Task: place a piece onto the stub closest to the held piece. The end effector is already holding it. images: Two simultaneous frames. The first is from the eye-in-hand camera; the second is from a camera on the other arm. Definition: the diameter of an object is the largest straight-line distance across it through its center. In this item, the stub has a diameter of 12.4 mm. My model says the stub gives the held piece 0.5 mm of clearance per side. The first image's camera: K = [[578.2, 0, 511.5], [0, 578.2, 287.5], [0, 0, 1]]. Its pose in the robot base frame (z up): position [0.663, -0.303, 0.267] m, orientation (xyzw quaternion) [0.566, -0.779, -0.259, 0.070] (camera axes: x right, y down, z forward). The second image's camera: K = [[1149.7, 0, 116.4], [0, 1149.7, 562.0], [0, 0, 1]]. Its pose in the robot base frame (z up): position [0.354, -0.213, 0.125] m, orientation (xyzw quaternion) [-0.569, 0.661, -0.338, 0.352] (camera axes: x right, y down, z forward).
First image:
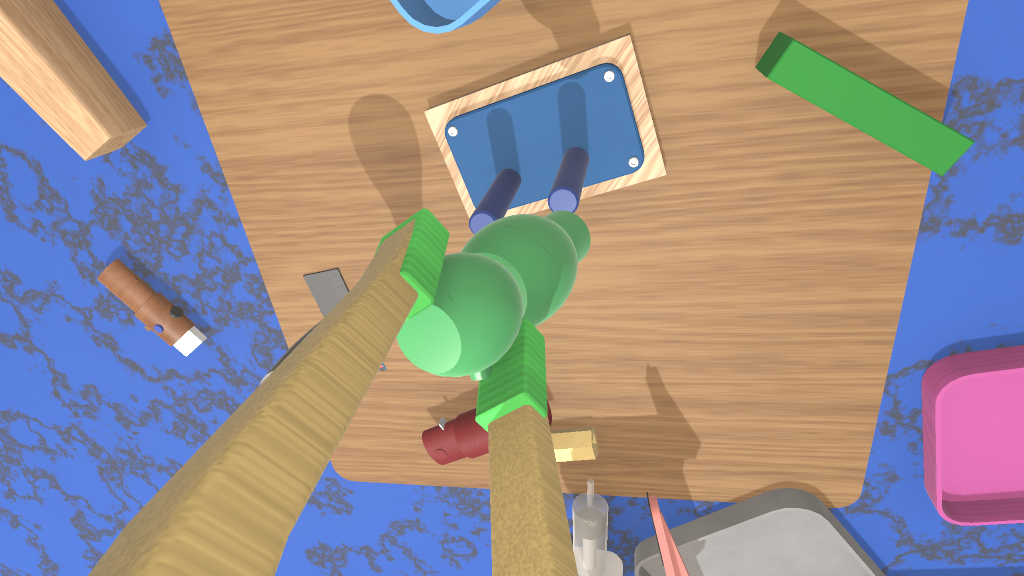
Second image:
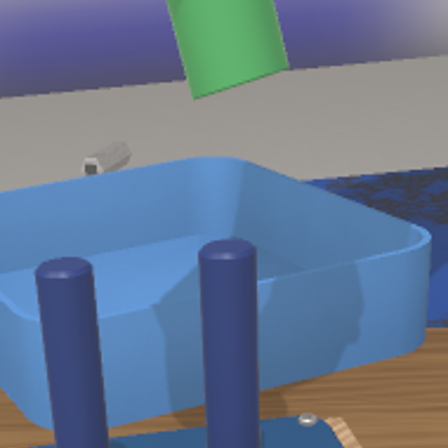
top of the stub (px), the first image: x=563, y=202
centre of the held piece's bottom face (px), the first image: x=563, y=238
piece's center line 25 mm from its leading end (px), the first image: x=535, y=259
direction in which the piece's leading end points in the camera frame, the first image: [0.43, -0.33, 0.84]
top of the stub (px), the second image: x=227, y=246
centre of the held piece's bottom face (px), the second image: x=240, y=84
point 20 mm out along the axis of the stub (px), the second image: x=224, y=148
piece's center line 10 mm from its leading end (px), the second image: x=227, y=31
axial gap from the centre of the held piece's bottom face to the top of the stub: 32.0 mm
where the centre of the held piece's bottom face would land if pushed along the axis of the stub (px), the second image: x=244, y=247
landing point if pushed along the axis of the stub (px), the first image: x=572, y=204

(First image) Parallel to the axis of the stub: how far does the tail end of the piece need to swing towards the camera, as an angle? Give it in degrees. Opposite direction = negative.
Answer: -4

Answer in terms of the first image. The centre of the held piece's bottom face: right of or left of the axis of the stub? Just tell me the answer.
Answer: right

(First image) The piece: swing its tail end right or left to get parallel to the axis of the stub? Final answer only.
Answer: right
